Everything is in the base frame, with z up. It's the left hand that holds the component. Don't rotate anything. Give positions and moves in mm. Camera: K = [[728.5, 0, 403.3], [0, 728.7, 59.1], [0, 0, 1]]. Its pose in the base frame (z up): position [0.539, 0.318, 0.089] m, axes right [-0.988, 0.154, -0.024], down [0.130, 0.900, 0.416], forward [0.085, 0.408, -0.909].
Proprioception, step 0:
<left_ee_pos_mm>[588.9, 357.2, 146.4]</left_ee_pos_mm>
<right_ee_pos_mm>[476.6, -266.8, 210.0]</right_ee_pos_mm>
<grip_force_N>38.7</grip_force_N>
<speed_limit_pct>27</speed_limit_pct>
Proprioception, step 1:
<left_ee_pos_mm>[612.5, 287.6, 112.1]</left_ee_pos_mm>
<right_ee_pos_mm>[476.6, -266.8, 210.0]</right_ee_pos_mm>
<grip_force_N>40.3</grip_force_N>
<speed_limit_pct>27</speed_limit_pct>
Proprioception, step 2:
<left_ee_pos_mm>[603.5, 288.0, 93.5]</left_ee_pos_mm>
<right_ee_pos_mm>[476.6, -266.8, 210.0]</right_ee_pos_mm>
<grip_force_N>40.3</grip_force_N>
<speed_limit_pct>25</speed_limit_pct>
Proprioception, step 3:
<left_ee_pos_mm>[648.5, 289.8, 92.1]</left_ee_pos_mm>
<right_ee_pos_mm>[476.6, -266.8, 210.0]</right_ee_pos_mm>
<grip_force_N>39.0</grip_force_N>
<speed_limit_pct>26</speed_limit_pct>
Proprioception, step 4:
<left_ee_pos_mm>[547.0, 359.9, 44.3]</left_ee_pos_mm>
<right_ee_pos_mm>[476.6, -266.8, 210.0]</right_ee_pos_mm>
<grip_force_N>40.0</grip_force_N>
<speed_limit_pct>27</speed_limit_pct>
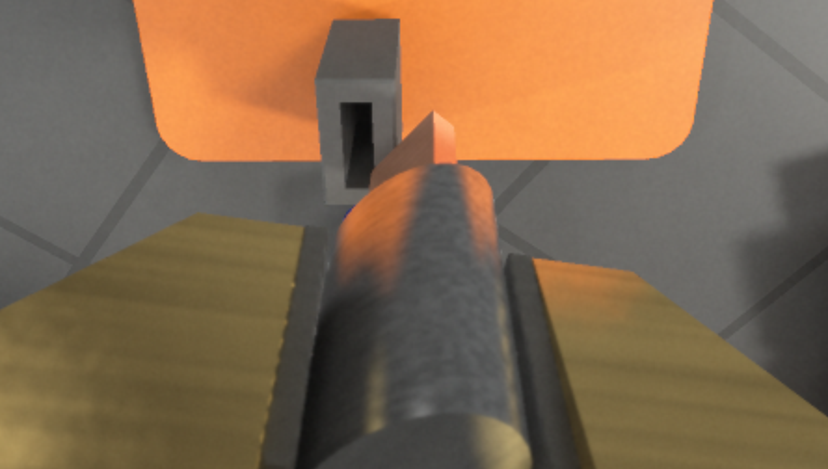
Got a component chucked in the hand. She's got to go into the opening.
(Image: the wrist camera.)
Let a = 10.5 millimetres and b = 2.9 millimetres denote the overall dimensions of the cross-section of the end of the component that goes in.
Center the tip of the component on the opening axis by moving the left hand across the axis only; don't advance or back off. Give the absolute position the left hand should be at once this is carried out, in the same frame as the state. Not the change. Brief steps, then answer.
Now at [547.0, 359.9, 44.3]
Move by [5.9, -0.9, 0.0]
x: 547.0 + 5.9 = 552.9
y: 359.9 - 0.9 = 359.0
z: 44.3 + 0.0 = 44.3
Answer: [552.9, 359.0, 44.3]
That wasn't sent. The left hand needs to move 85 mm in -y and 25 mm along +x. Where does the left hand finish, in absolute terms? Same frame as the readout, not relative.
[572.0, 274.9, 44.3]
